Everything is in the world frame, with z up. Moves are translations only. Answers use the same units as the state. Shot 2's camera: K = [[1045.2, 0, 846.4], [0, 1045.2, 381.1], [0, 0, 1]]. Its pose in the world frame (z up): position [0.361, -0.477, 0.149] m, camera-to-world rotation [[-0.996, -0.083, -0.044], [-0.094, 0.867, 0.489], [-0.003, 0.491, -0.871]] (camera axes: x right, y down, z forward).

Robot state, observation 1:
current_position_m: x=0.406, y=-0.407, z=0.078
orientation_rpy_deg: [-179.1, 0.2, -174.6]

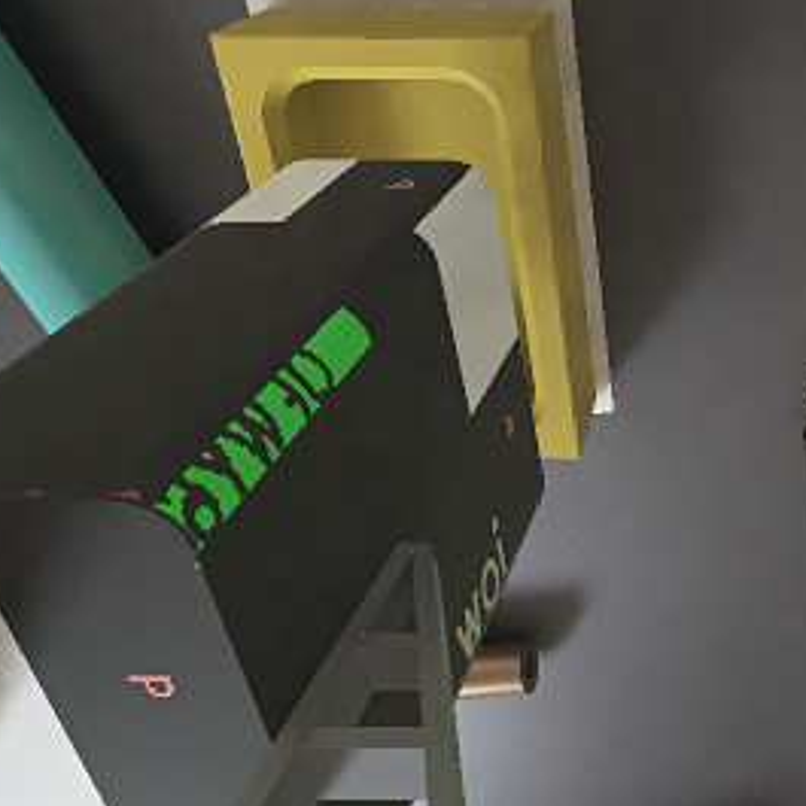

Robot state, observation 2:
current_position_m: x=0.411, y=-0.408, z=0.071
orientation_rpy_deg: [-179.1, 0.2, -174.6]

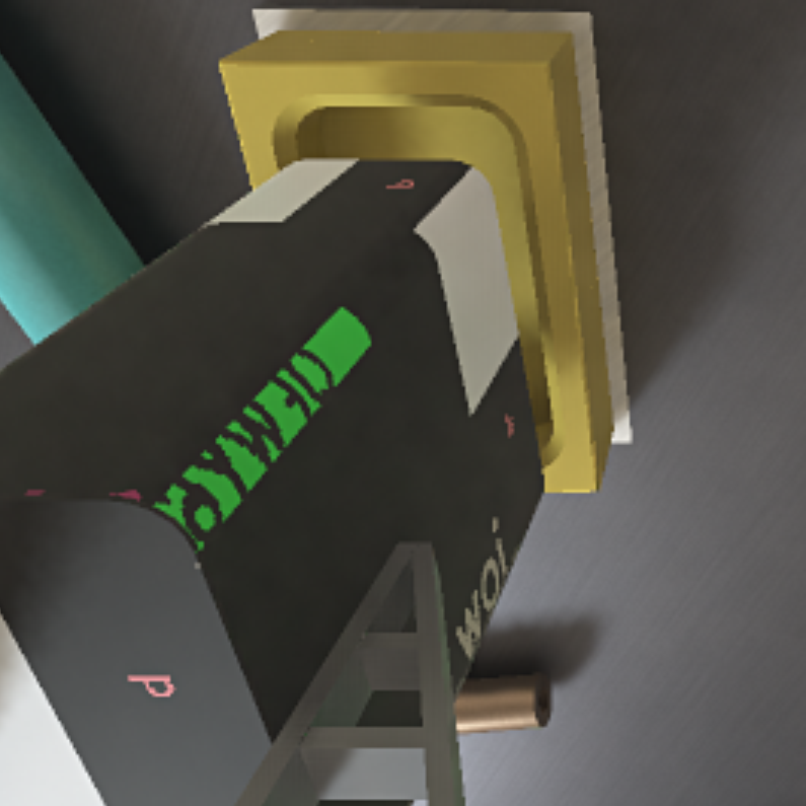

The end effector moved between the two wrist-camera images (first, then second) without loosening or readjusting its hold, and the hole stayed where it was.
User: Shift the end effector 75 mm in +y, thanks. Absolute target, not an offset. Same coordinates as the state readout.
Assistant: x=0.411, y=-0.333, z=0.071
